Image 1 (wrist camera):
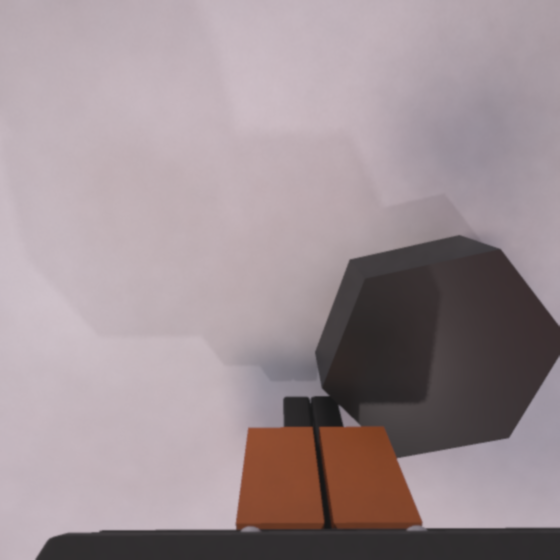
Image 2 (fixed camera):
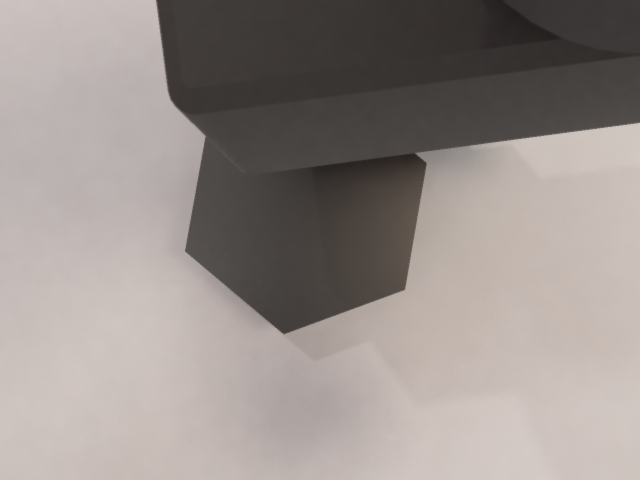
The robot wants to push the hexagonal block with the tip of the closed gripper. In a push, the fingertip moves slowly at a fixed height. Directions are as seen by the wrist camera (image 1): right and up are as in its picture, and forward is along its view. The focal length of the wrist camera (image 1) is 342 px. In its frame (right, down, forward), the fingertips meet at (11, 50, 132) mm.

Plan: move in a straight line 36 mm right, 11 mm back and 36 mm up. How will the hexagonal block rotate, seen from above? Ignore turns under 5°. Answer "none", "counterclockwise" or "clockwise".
clockwise

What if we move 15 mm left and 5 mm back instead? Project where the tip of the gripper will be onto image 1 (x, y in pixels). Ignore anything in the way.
(271, 414)

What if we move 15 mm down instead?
(310, 449)

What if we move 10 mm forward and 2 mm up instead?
(307, 395)

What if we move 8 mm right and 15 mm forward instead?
(326, 396)
